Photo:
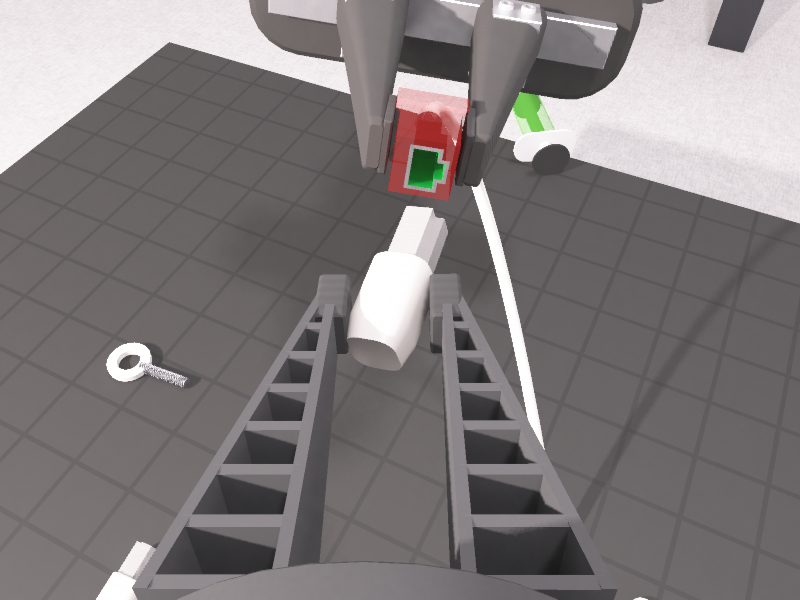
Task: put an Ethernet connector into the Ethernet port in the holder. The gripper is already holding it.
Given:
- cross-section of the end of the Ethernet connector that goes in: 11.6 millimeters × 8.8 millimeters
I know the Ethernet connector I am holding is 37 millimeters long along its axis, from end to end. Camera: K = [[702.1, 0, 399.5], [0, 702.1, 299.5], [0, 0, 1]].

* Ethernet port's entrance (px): [423, 169]
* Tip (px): [424, 222]
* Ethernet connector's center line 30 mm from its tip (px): [384, 326]
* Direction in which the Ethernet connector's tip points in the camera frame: [0.31, -0.81, 0.50]
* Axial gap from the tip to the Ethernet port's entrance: 26.5 mm
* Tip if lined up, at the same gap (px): [415, 230]
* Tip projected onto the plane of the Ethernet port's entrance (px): [431, 161]
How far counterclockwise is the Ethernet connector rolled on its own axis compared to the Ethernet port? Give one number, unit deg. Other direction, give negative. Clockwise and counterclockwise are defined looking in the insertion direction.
18.6
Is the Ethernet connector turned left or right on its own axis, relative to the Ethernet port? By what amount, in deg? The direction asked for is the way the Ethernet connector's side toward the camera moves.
Left, 18.6°
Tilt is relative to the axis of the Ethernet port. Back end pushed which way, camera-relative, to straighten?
Toward the camera.
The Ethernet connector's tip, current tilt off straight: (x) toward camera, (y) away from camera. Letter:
x
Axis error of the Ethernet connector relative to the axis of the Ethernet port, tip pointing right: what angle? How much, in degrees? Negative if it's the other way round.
12.1
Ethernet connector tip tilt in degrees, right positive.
12.1
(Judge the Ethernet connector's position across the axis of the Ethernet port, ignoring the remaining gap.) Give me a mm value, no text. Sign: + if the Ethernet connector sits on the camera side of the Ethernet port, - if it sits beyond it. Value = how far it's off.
2.6
